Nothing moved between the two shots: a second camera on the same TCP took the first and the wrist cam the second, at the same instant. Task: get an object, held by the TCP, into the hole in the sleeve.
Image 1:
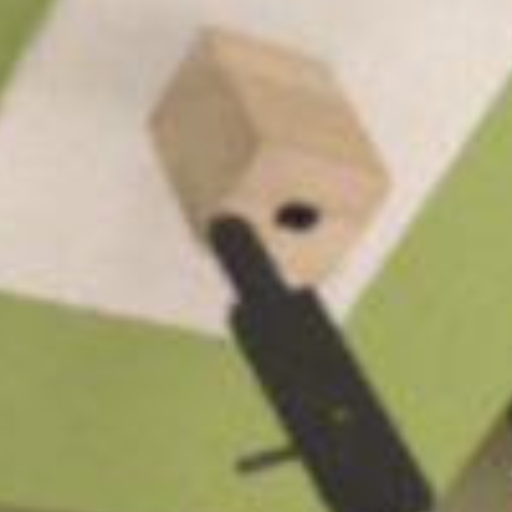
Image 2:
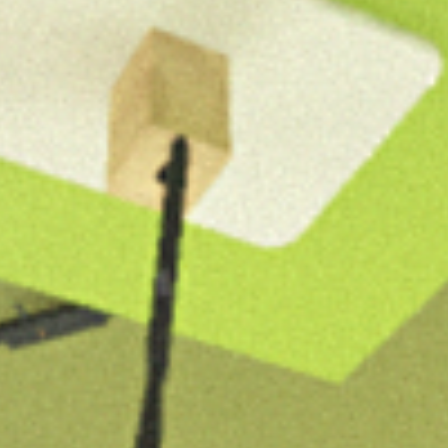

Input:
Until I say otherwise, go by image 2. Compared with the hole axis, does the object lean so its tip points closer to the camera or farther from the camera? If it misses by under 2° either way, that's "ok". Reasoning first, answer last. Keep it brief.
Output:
If it were straight, the object would be seen about 45° from end-on
It's seen about 52° from end-on
Its rear end leans 52 - 45 = 7° farther from the camera, so its tip points closer to the camera
Answer: closer

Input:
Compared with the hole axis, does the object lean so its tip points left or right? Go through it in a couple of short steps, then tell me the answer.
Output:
Tip at (180, 141)
30 mm back along its center line: (155, 378)
If it were straight, that would be at (179, 362)
The difference has a component of 23.8 px left
At about 9.97 px/mm, that's 23.8 / 9.97 = 2.4 mm
Its rear end leans asin(2.4 / 30) = 5° that way, so its tip points right
Answer: right

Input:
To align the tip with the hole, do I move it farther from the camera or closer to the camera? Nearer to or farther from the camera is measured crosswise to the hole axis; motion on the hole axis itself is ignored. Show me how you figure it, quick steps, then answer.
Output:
Image 2: tip at (180, 141), hole at (167, 173)
Image 1: tip at (223, 221), hole at (297, 217)
Let g be the gap along the axis, d the offset away from image 2's camera, and s the offset to the right in image 2
s ≈ 1.4 mm
In image 2 it looks -3.5 mm out along the axis: 0.73 g + 0.69 d = -3.5
In image 1 it looks -5.0 mm across the axis (right is positive): 0.92 d + 0.39 s = -5.0
Solving: g = 0.9 mm, d = -6.0 mm
Answer: farther
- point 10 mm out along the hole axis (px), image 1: (339, 304)
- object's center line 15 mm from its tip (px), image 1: (304, 366)
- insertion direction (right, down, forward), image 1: [-0.37, -0.62, 0.69]
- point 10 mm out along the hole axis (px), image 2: (166, 240)
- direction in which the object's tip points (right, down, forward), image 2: [0.10, -0.90, 0.43]
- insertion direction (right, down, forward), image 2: [0.03, -0.85, 0.53]
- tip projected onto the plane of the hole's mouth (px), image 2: (180, 135)
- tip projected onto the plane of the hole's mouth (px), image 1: (219, 213)

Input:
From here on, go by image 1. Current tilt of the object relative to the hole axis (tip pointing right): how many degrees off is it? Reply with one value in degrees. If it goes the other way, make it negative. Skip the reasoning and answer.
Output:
-4

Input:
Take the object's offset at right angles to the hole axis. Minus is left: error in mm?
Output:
-5.1 mm

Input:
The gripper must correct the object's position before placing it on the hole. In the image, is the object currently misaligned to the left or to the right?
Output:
To the left
